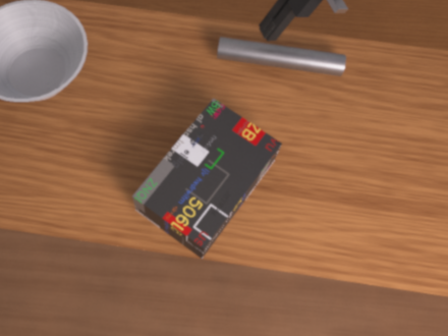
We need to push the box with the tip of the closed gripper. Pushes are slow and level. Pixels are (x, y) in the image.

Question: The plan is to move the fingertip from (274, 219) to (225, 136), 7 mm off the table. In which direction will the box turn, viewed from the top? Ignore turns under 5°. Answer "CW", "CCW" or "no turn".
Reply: CCW
